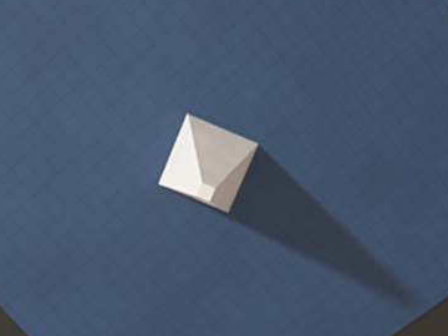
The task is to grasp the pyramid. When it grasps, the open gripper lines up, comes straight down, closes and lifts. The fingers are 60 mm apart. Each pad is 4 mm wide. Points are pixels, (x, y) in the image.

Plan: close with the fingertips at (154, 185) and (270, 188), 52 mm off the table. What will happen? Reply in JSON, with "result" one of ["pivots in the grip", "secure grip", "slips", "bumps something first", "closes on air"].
{"result": "secure grip"}
